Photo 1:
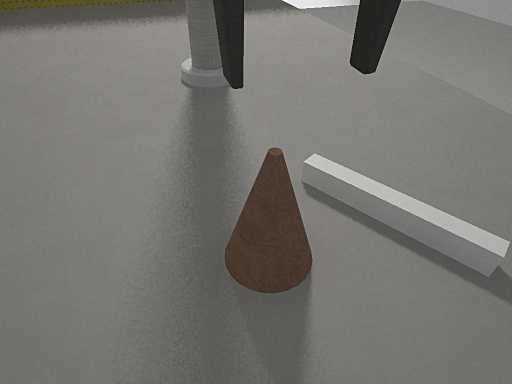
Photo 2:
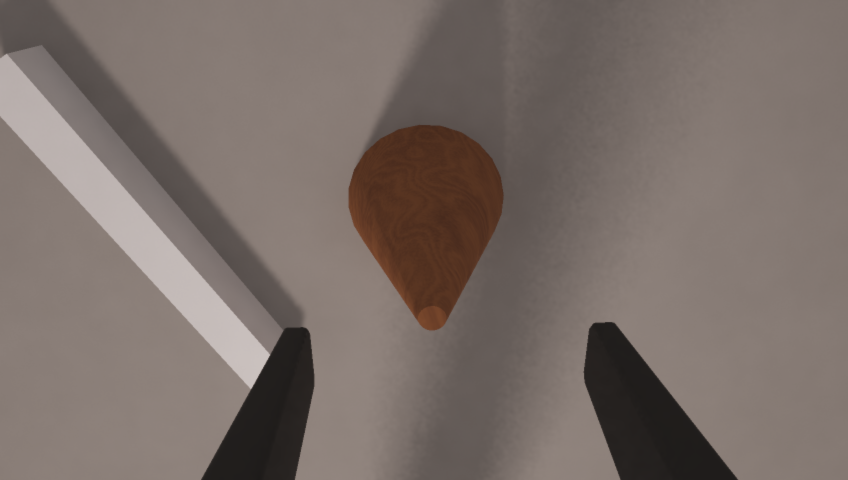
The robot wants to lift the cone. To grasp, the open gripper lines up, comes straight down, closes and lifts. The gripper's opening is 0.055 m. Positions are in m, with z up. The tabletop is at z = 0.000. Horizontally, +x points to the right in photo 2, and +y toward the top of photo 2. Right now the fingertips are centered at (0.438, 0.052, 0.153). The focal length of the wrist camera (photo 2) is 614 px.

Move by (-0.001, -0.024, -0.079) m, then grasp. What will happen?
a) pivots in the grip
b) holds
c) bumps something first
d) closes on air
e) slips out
b

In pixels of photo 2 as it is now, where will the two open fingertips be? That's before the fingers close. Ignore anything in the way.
(349, 275) and (514, 273)
